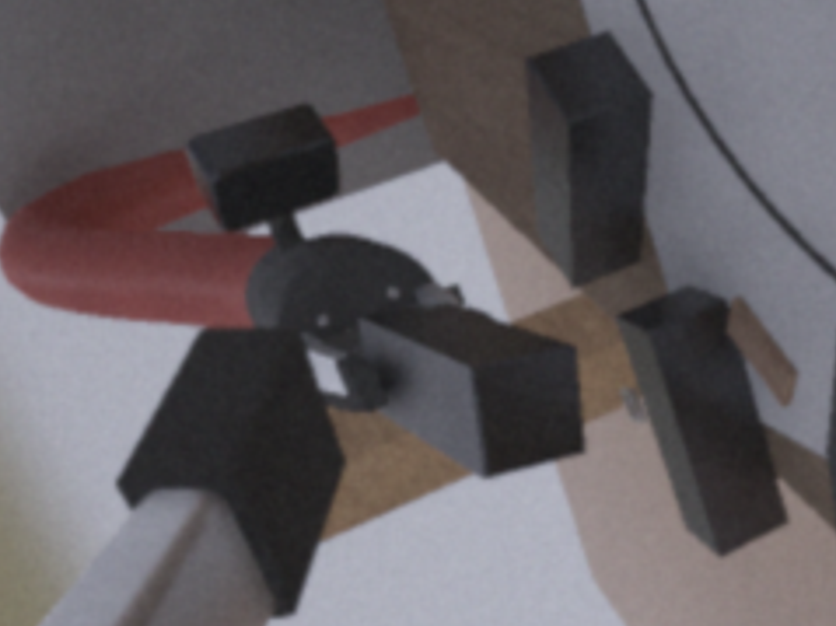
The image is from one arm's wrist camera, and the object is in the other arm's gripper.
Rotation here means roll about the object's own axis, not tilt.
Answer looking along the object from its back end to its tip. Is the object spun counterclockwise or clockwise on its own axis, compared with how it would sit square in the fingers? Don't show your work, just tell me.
counterclockwise
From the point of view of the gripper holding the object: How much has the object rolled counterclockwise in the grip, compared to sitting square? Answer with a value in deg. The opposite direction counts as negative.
12
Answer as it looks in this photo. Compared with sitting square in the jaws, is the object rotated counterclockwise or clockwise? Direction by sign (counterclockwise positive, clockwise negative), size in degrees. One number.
-12
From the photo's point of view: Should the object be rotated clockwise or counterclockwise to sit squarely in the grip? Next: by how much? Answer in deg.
12 degrees counterclockwise
